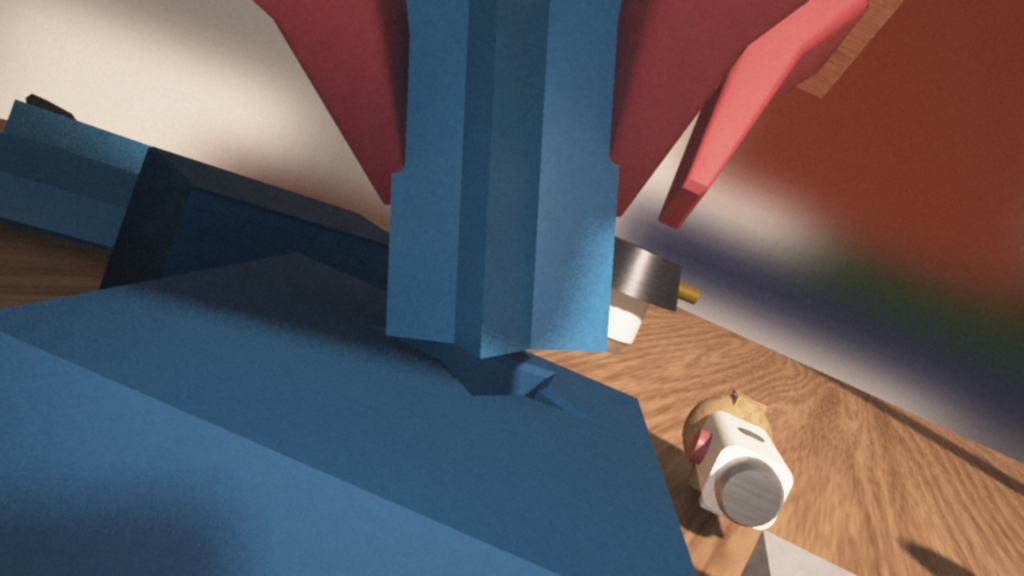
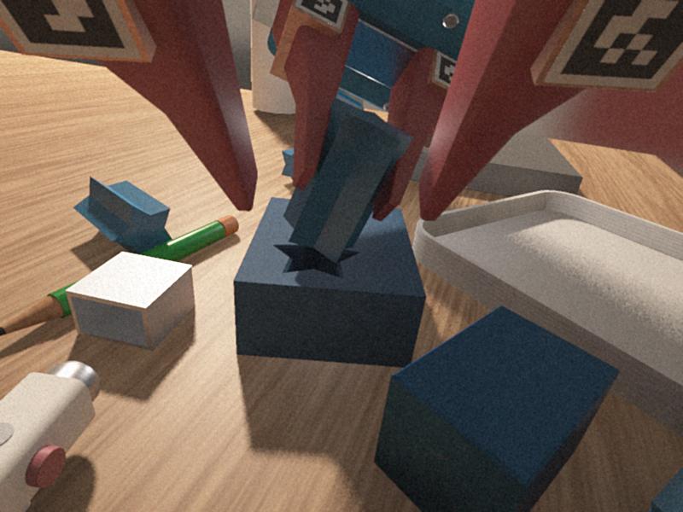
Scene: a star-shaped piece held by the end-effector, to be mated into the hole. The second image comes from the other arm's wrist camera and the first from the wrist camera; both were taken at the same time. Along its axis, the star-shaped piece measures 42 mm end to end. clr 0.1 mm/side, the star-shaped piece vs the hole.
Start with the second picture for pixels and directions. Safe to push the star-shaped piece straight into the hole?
Not yet. Tilt the star-shaped piece's back end 20° left, pivoting on its tip. Twist it 4° counterclockwise, as seen from its back end. Move the star-shaped piece 4 mm to the near side. Then push it straight in.
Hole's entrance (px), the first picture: (487, 365)
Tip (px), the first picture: (499, 337)
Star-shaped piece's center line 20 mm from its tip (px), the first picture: (508, 174)
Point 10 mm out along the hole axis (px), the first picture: (517, 294)
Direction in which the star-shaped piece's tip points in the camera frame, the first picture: [-0.05, 0.99, 0.11]
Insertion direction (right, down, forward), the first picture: [-0.39, 0.91, 0.13]
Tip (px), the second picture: (316, 237)
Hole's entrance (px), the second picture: (315, 255)
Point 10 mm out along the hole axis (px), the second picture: (317, 228)
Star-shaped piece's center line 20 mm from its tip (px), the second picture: (341, 186)
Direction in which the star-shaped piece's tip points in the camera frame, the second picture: [-0.42, 0.79, 0.45]
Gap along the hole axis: 5 mm
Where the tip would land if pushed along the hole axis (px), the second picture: (315, 250)
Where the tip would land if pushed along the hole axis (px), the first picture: (485, 372)
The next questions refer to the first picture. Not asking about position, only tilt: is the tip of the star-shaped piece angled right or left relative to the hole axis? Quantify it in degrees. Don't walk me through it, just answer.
20° right
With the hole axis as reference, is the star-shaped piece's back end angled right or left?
Left
